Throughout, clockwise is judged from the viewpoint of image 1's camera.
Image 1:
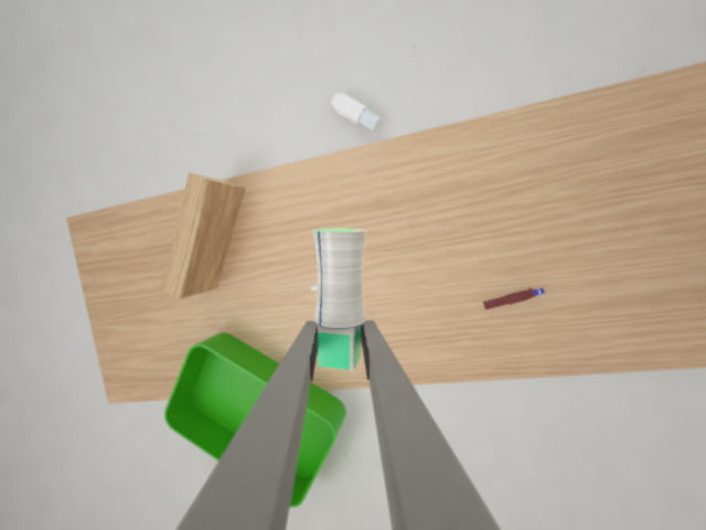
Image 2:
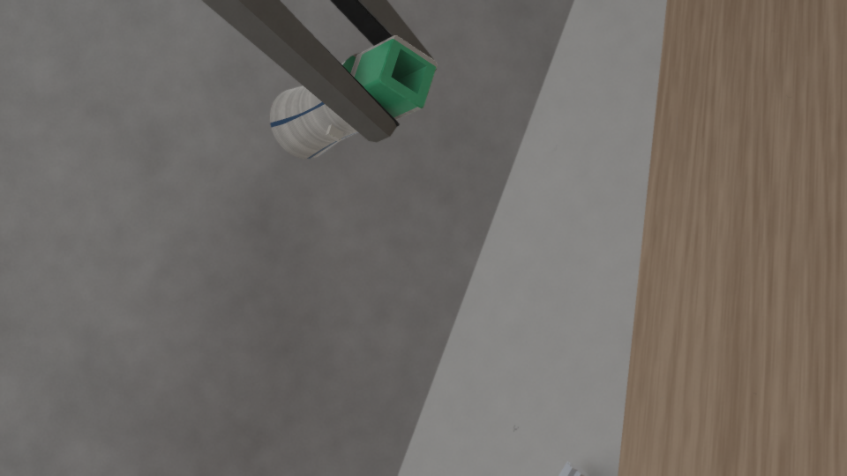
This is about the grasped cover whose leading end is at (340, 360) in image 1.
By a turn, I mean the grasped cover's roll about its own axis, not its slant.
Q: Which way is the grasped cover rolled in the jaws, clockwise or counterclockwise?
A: Clockwise
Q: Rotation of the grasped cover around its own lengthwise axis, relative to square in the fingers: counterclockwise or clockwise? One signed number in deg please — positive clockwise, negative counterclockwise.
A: 15
